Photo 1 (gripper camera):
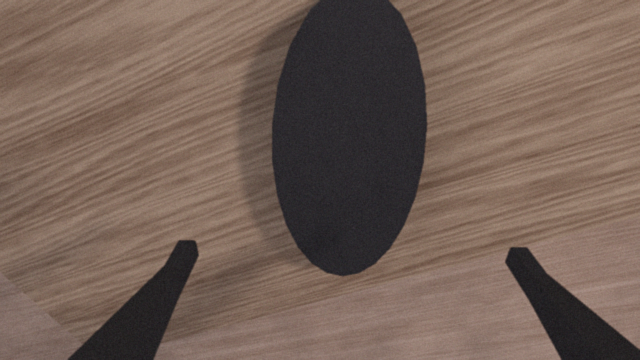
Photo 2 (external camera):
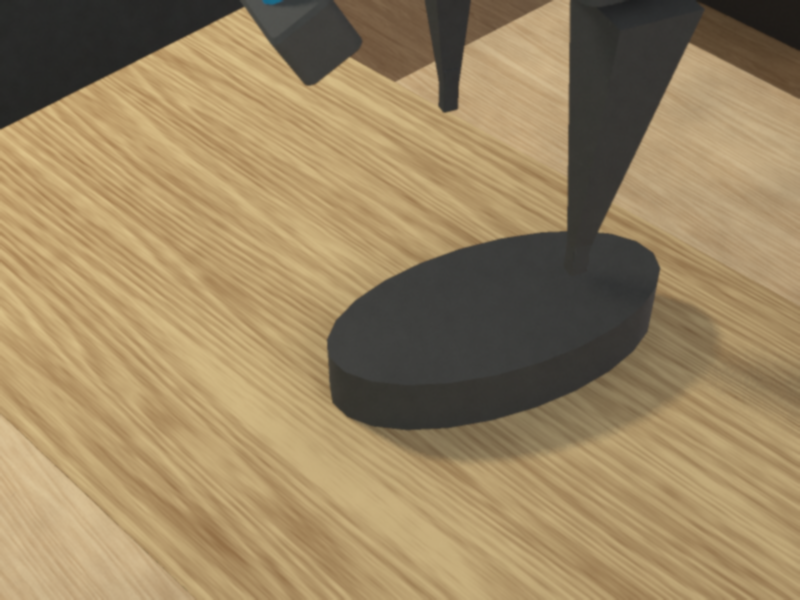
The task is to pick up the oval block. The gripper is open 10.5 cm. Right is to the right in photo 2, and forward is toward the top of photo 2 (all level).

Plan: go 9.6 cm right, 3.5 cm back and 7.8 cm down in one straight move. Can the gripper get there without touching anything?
No.
